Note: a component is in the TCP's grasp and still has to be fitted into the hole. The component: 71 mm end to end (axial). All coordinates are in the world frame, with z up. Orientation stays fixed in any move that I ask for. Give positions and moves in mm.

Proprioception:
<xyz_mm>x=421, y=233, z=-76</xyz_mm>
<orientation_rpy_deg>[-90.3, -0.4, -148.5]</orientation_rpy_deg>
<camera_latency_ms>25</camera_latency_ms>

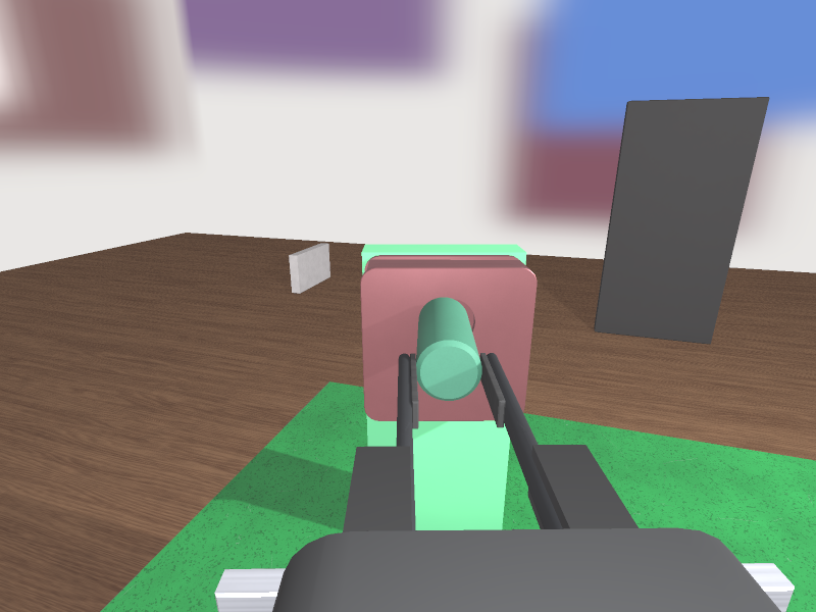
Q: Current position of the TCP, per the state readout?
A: x=421, y=233, z=-76
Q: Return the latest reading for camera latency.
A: 25 ms
